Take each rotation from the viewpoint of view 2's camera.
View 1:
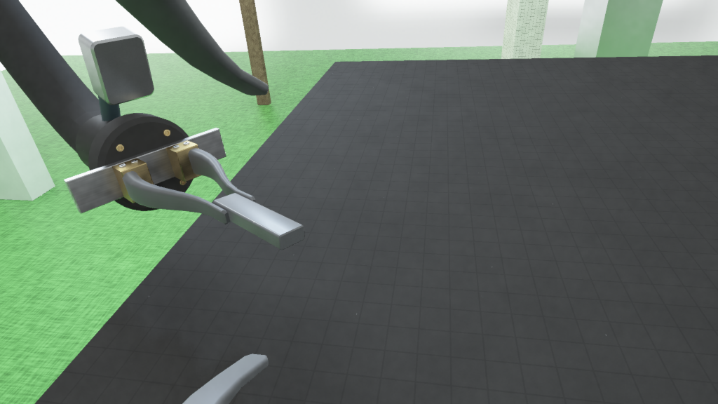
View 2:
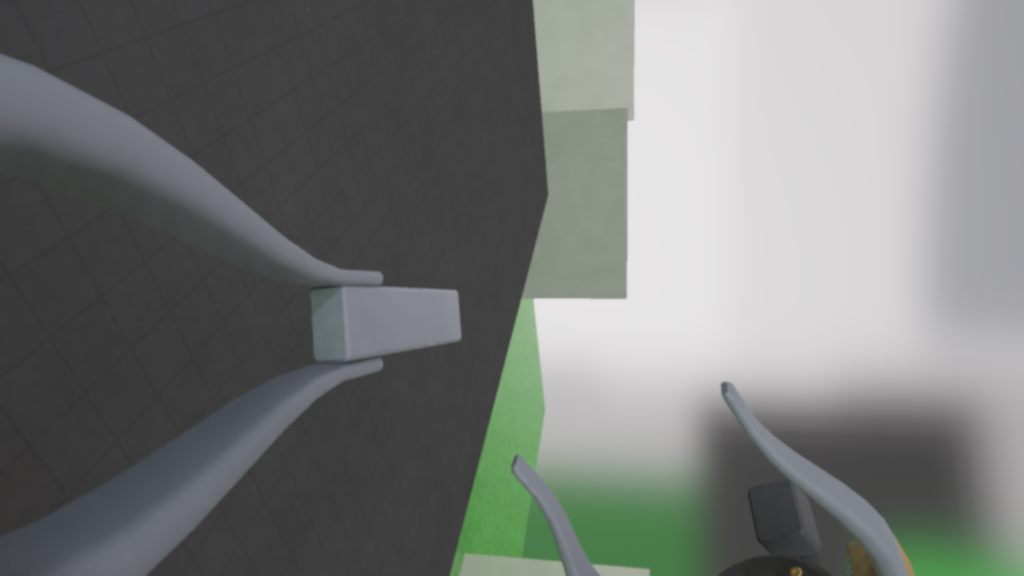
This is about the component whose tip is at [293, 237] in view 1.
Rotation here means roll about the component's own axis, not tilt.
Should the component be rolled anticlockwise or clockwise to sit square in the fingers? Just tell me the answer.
Clockwise
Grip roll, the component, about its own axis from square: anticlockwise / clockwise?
Anticlockwise
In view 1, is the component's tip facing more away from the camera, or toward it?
Toward
